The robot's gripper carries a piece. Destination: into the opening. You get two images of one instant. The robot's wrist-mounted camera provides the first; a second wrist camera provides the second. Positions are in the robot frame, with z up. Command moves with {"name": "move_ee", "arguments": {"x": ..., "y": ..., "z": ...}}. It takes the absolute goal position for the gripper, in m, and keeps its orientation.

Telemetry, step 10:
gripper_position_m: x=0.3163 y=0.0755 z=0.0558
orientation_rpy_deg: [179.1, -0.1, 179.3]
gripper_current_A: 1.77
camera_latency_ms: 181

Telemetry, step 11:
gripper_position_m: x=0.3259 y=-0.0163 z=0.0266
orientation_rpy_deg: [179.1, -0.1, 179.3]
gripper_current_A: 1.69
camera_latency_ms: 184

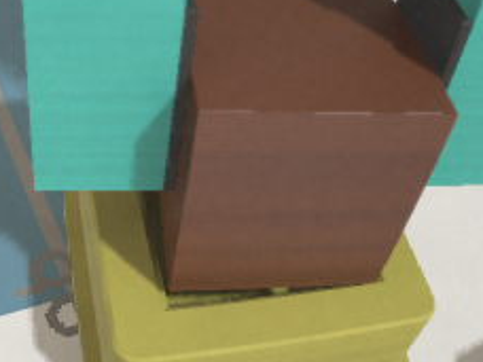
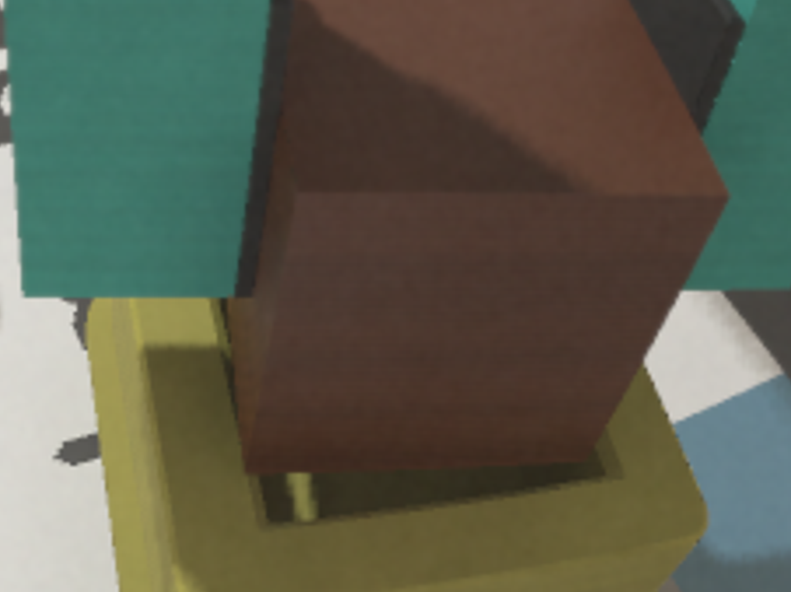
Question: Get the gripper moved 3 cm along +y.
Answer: {"name": "move_ee", "arguments": {"x": 0.3259, "y": 0.0137, "z": 0.0266}}
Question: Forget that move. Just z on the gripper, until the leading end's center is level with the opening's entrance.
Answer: {"name": "move_ee", "arguments": {"x": 0.3259, "y": -0.0163, "z": 0.0255}}
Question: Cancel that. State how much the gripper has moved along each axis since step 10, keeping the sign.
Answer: x=0.0096 y=-0.0918 z=-0.0292
